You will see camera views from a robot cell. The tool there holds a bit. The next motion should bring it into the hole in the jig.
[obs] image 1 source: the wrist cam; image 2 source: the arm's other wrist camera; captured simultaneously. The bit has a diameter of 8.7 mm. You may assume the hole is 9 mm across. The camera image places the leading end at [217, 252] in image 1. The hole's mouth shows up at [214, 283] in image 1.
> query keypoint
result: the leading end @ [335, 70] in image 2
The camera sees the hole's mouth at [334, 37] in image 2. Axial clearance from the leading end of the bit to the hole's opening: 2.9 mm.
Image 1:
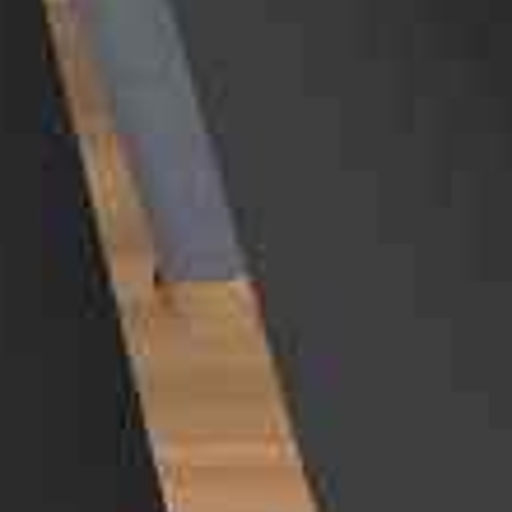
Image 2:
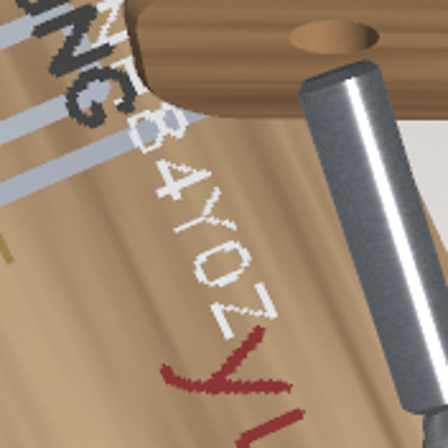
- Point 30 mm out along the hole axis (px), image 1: [263, 63]
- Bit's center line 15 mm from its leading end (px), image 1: [165, 95]
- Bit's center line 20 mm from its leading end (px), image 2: [397, 265]
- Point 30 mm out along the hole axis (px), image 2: [346, 342]
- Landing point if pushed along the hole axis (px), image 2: [334, 41]
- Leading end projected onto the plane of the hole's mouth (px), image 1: [212, 271]
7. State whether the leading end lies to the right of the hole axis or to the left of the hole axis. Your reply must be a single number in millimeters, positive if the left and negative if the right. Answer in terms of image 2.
0.0
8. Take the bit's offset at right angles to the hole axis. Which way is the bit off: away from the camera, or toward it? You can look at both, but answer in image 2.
away
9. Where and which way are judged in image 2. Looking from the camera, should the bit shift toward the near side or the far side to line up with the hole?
Near side
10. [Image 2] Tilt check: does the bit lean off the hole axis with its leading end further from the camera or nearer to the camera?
Nearer
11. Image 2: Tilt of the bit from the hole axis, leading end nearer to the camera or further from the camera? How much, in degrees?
23° nearer
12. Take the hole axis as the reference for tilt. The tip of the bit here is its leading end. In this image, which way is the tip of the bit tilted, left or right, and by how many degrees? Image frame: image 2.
Left, 17 degrees
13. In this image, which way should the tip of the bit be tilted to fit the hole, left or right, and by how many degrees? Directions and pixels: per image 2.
Right, 17 degrees
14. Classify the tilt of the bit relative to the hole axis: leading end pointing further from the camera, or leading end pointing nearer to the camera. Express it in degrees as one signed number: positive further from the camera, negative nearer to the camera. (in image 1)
-16
